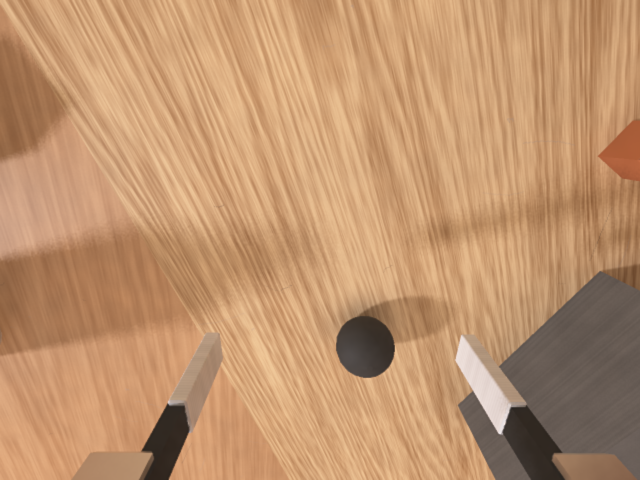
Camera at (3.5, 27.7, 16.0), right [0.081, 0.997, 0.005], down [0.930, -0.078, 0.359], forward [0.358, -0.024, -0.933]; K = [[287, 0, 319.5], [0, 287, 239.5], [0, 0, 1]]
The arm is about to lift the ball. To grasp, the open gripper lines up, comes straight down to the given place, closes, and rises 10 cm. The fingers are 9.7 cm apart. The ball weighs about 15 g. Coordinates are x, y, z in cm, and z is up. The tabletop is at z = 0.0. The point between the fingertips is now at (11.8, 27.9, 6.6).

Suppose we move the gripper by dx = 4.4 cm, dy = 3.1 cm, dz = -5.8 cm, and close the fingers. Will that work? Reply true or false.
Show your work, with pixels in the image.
Open fingertips: (310, 333) and (458, 334)
Their height above the table: 0.8 cm
Way in: clear.
The fingers overlap it by 2.8 cm from their tips.
Width at the pads: 3.5 cm
Once gripped, the pads press on it head-on.
Weight: about 15 g
Center of mass: (364, 345), 0.0 cm horizontally from the middle of where it's gripped
The pads can hold that.
Answer: true

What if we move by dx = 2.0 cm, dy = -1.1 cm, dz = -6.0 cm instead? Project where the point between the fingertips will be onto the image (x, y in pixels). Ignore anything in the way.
(318, 305)

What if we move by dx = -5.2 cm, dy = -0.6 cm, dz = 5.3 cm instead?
(308, 326)
